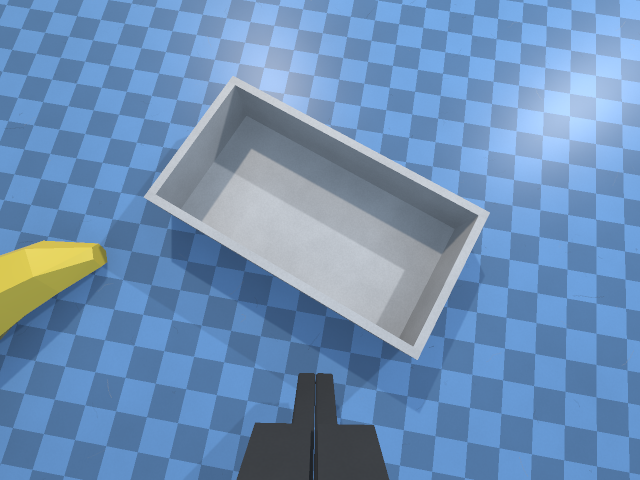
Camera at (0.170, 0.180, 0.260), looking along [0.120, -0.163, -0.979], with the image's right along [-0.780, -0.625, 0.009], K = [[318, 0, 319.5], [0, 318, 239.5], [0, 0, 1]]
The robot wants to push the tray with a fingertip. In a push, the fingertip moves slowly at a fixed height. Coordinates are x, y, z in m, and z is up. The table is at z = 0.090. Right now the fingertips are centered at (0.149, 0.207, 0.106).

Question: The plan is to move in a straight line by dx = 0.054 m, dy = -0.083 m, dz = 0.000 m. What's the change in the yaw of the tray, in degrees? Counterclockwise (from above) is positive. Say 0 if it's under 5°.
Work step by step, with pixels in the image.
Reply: The push goes from (315, 381) to (334, 178).
In the image, it goes mostly up.
The center of mass is at (316, 216).
The push's line passes right of the center of mass.
Pushing up, right of the center of mass, turns it counterclockwise.
Answer: 31

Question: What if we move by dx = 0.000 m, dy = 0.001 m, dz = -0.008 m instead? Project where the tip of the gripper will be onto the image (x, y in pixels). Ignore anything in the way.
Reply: (313, 380)
